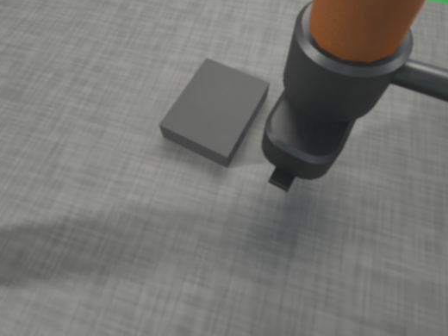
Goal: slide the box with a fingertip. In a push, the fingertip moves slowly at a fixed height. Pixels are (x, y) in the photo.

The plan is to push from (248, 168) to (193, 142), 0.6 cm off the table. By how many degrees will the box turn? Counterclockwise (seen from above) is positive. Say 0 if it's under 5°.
-35
